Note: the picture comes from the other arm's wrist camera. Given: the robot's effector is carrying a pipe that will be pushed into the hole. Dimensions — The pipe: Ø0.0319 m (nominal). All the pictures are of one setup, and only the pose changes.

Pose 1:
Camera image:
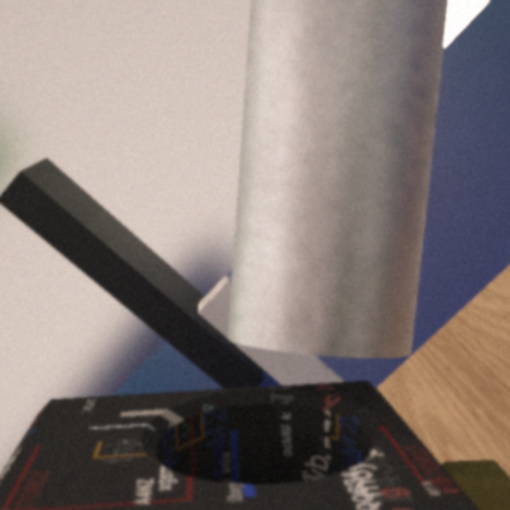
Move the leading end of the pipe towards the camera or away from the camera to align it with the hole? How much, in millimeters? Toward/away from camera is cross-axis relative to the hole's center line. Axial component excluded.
Towards, 18.4 mm

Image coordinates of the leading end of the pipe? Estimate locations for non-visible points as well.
(318,344)

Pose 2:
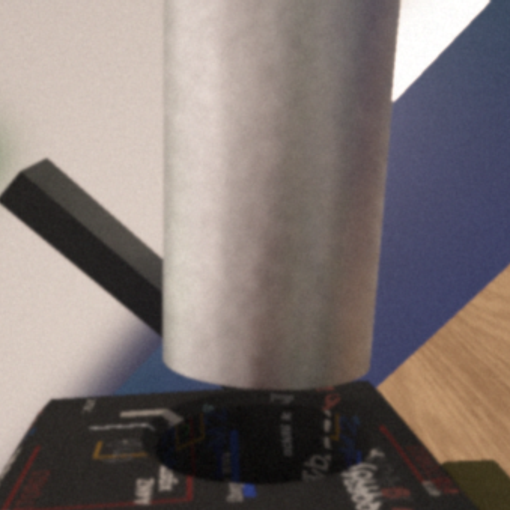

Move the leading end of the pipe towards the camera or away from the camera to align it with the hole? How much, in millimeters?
Towards, 4.5 mm

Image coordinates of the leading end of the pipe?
(266,358)

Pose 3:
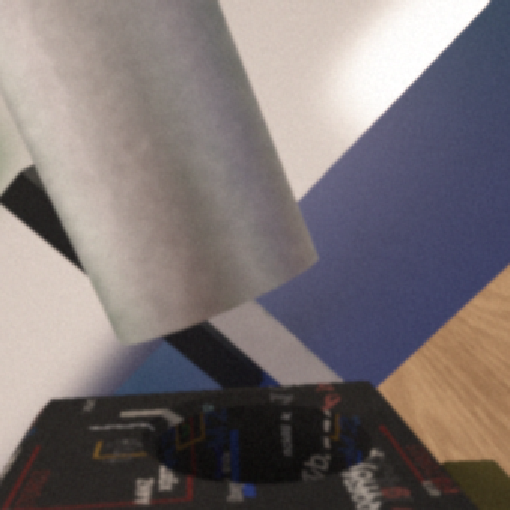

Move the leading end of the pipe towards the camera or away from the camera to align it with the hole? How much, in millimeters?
Towards, 3.0 mm

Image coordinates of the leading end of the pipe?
(218,298)

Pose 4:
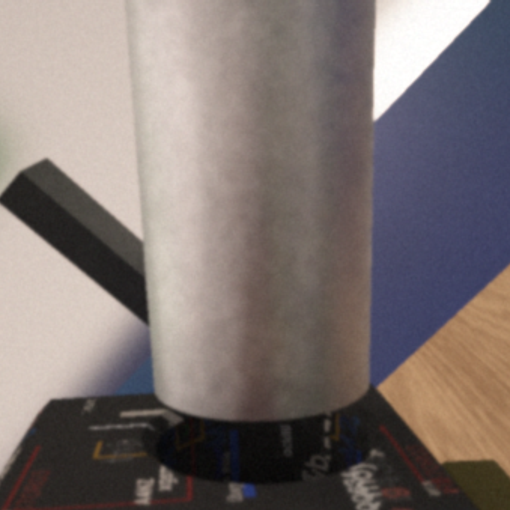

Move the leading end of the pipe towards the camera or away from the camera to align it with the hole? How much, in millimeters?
0.0 mm

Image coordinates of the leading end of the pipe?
(261,381)

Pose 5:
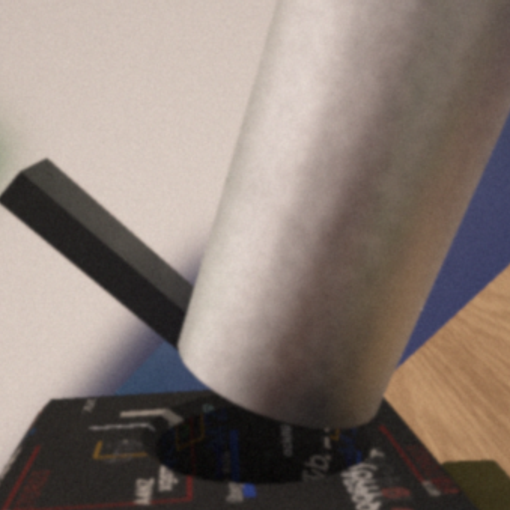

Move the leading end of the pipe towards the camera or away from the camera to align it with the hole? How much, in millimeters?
Towards, 2.5 mm

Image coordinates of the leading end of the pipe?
(279,369)

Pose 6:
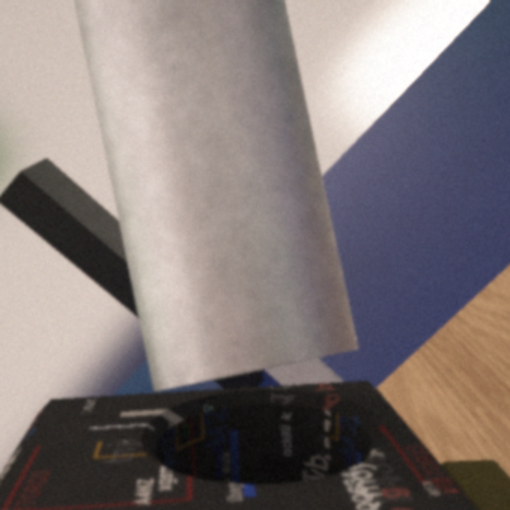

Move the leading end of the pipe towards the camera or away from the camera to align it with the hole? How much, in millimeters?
Towards, 3.1 mm

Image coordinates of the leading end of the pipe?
(256,370)

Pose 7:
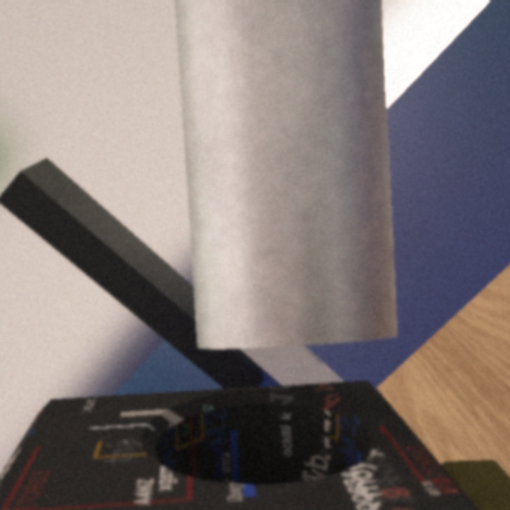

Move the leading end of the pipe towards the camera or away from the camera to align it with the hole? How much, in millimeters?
Towards, 9.2 mm

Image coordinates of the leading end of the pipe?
(296,340)

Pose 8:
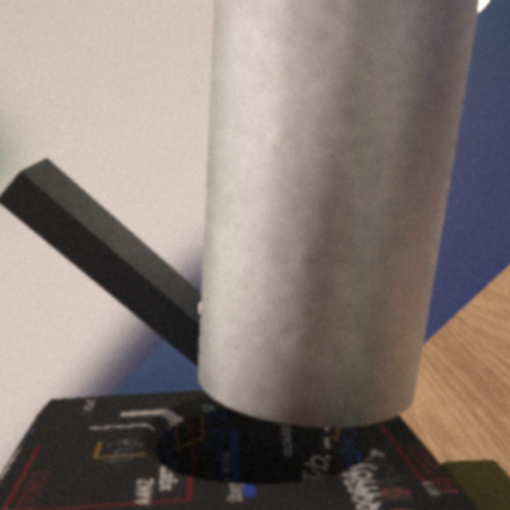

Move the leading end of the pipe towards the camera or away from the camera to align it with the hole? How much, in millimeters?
Away, 0.5 mm

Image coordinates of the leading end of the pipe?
(305,380)
